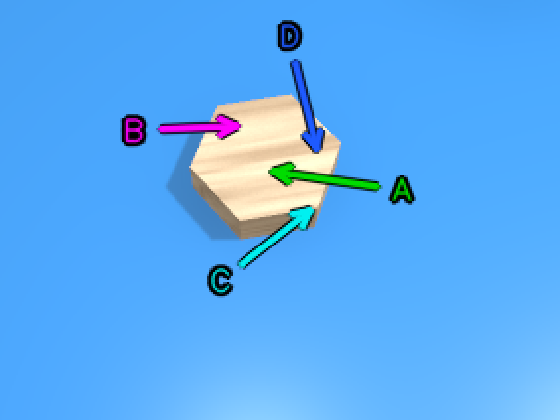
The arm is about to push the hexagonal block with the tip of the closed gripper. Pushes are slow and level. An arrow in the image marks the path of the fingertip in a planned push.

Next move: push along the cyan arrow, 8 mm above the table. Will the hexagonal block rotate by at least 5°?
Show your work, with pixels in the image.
The push goes from [241, 264] to [309, 210].
In the image, it goes mostly right.
The center of mass is at [265, 165].
The push's line passes below the center of mass.
Pushing right, below the center of mass, turns it counterclockwise.
Answer: Yes
